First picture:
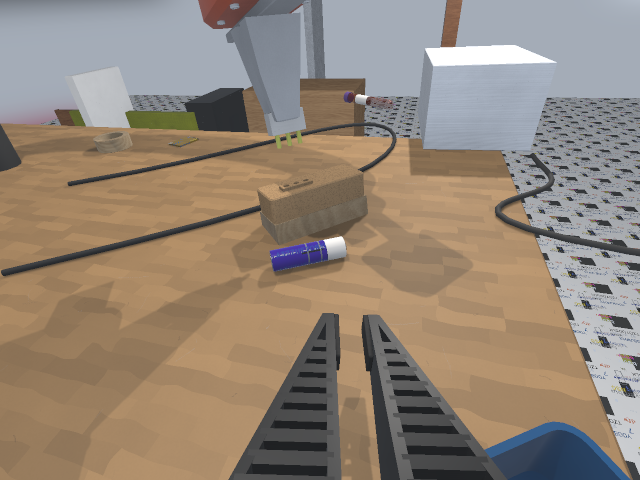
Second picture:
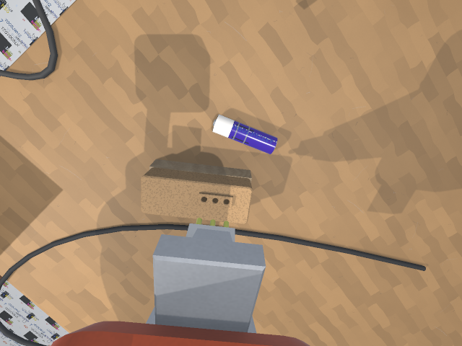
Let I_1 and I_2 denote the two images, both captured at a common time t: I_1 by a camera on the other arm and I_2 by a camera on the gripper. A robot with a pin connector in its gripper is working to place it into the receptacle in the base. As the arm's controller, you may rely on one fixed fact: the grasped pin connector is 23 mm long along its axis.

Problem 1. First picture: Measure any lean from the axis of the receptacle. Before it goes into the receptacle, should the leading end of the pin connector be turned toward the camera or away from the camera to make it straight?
away
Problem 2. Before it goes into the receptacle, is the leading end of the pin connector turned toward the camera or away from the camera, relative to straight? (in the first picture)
toward
